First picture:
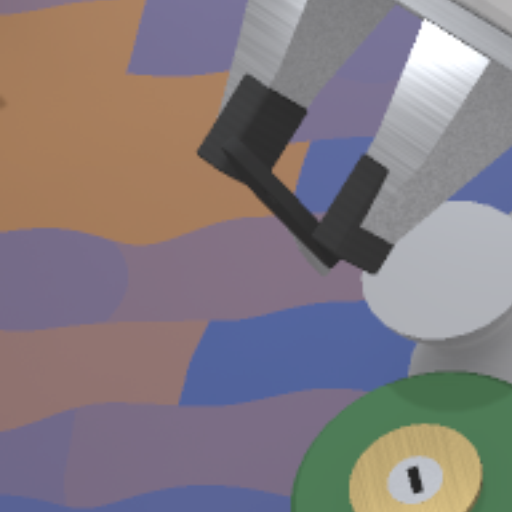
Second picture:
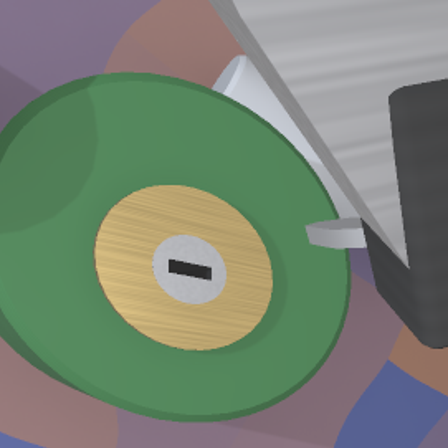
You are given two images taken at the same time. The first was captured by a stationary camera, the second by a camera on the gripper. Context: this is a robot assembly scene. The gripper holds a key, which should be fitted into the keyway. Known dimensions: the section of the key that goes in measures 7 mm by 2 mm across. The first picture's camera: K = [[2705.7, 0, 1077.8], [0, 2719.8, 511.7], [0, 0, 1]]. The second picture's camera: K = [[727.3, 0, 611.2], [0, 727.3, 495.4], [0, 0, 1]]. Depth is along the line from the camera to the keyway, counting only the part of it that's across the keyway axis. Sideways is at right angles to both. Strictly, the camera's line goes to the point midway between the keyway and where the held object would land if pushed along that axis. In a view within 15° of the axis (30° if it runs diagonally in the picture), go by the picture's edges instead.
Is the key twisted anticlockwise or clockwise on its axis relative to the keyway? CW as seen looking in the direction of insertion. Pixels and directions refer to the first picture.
anticlockwise
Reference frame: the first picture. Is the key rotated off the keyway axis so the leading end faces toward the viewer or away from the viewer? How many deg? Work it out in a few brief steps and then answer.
Leading end at [318, 266]
50 mm back along its center line: [276, 193]
If it were straight, that would be at [246, 112]
The difference has a component of 73.5 px toward the viewer
At about 3.94 px/mm, that's 73.5 / 3.94 = 18.7 mm
Its rear end leans asin(18.7 / 50) = 22° that way, so its leading end points away from the viewer
Final answer: 22° away
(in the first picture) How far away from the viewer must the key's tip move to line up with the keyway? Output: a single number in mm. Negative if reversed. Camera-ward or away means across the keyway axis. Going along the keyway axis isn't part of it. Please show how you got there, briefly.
The first picture: leading end at [318, 266], keyway at [415, 480]
The second picture: leading end at [313, 232], keyway at [190, 269]
Let g be the gap along the axis, d the offset away from the first picture's camera, and s the offset to the right in the first picture
s ≈ 0.8 mm
In the first picture it looks 48.7 mm out along the axis: 0.58 g + 0.81 d = 48.7
In the second picture it looks 13.8 mm out along the axis: 0.26 g - 0.94 d + 0.2 s = 13.8
Solving: g = 75.2 mm, d = 6.3 mm
Final answer: -6.3
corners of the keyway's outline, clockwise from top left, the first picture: [406, 468], [417, 465], [424, 491], [413, 494]
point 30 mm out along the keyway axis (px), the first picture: [381, 408]
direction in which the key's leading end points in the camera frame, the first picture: [-0.11, 0.19, 0.98]
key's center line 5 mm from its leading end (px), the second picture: [346, 232]
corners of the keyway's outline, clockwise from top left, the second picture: [169, 258], [211, 267], [211, 280], [168, 272]
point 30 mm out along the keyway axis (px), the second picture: [241, 262]
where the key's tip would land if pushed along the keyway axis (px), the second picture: [153, 263]
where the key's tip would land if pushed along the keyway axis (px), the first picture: [409, 458]
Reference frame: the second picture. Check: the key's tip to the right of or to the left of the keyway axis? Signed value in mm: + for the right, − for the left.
-6.2
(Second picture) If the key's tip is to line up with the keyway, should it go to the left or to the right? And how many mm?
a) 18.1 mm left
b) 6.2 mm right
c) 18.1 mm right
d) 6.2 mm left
b
